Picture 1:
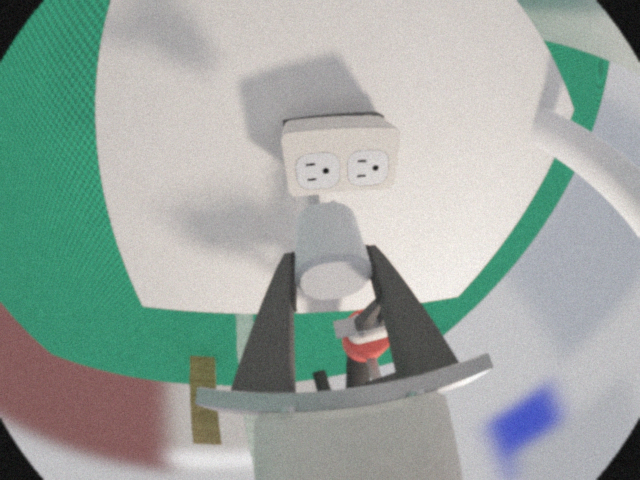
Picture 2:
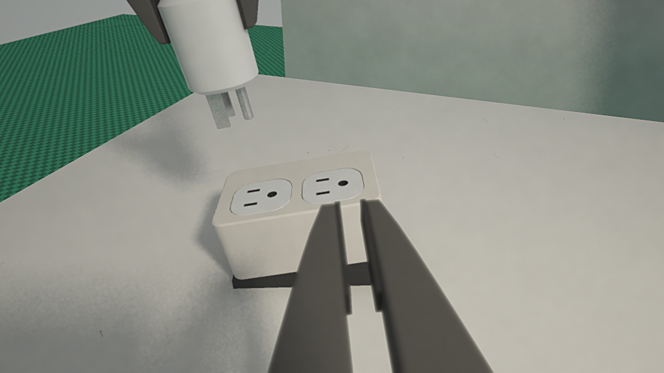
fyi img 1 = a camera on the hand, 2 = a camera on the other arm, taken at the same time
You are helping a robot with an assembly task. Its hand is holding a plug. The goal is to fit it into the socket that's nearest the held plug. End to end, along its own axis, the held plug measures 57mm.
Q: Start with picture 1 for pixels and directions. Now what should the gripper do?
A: It's lined up and straight, so slide it straight in.
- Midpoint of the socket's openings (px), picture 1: [318, 171]
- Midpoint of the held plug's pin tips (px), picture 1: [323, 204]
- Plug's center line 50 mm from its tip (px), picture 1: [332, 269]
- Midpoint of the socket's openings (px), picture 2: [261, 196]
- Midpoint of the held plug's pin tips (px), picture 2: [237, 120]
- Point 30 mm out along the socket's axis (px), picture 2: [245, 147]
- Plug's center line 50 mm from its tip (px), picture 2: [201, 9]
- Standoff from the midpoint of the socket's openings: 44.9 mm
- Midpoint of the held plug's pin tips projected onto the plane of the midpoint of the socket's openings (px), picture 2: [261, 196]
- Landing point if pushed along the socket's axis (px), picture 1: [318, 171]
